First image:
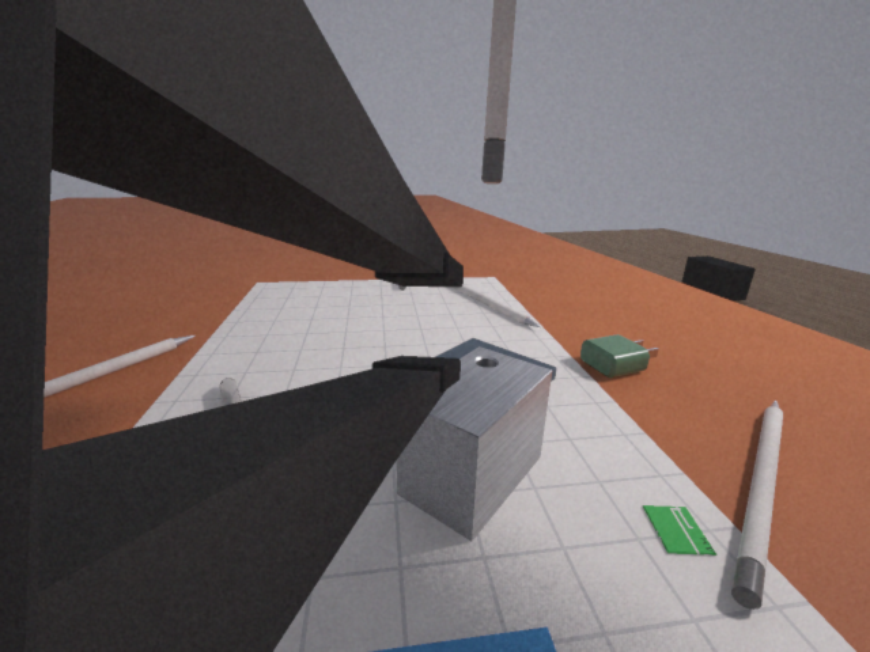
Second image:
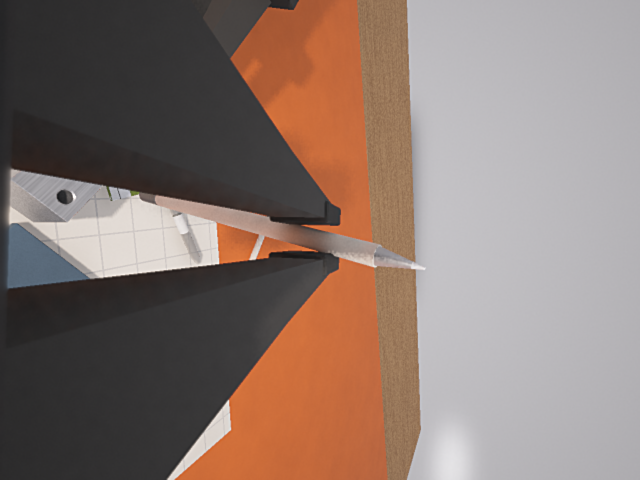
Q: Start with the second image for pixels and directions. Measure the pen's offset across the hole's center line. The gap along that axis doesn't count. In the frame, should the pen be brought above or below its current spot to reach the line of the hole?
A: Above

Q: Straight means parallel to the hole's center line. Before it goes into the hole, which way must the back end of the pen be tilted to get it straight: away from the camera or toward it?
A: The back end must be tilted 4° away from the camera.

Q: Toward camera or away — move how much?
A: 3 mm toward the camera.

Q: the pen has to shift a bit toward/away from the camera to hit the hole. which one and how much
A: toward, 3 mm

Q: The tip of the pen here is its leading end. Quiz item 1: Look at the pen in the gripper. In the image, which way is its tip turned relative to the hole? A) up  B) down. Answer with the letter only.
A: A

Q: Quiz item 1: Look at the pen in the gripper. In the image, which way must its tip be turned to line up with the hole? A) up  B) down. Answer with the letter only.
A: B
